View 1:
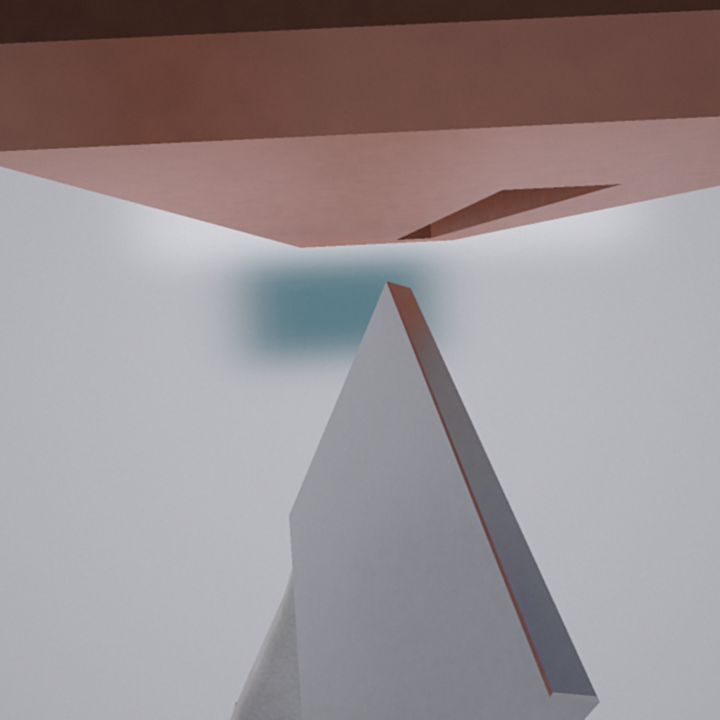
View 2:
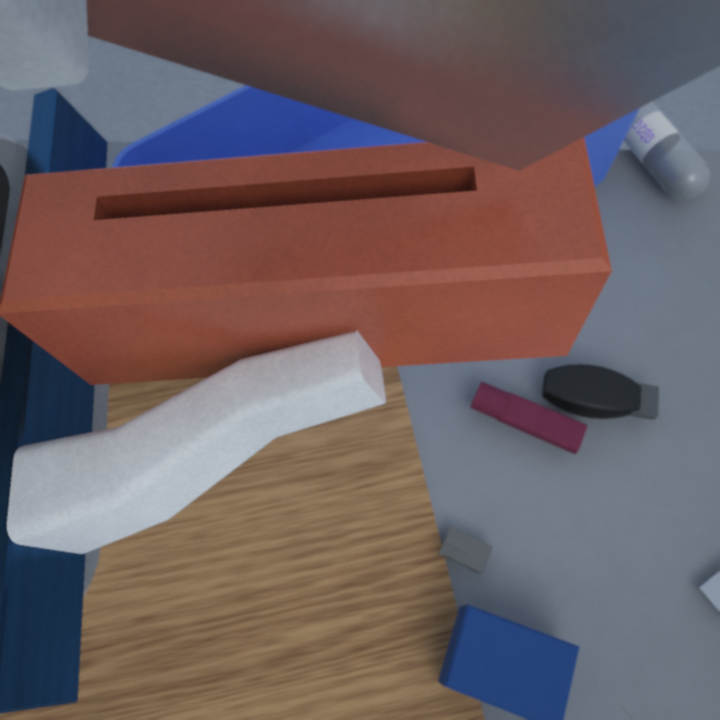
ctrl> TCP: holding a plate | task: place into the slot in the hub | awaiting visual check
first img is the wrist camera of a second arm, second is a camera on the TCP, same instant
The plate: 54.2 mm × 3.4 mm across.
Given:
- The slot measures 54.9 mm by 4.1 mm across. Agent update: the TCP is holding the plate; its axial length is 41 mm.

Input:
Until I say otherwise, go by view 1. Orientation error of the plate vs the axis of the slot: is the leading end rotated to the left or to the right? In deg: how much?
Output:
Right, 25 degrees

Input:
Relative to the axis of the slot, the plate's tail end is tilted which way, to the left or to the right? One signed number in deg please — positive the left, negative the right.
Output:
25

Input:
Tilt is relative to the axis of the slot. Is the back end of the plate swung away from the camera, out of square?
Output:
Yes

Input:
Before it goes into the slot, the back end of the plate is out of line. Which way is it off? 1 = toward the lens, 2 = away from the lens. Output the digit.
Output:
2

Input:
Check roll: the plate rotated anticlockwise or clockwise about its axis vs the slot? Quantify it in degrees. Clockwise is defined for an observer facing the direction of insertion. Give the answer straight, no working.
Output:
Clockwise, 11 degrees

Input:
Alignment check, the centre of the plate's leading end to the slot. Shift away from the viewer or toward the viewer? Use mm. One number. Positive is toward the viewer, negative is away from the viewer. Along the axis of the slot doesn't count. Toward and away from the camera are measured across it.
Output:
8.3

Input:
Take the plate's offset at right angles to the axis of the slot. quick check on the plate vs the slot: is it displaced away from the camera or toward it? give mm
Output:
away from the camera, 8.3 mm

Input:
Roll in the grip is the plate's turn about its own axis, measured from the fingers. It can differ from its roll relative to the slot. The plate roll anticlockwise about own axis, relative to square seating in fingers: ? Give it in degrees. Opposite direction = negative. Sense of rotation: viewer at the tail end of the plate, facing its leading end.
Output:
-15
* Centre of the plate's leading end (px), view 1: [454, 413]
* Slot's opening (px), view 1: [447, 227]
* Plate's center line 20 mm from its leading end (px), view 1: [376, 562]
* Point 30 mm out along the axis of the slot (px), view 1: [458, 600]
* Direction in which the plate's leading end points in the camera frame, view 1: [0.35, -0.82, -0.46]
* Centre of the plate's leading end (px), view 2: [323, 95]
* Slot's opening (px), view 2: [281, 193]
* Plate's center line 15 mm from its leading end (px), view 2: [359, 38]
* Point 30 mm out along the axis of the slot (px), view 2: [225, 12]
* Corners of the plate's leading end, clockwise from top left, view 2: [89, 4], [523, 146], [518, 171], [82, 34]
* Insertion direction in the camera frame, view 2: [0.08, 0.38, 0.92]
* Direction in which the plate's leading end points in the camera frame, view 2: [-0.28, -0.01, 0.96]
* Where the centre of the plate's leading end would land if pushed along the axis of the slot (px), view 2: [338, 181]
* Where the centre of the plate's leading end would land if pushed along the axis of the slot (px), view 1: [449, 231]

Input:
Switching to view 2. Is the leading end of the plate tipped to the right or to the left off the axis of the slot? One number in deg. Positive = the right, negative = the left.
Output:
-15

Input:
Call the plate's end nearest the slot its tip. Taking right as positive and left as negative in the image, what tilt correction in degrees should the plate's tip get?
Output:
15°
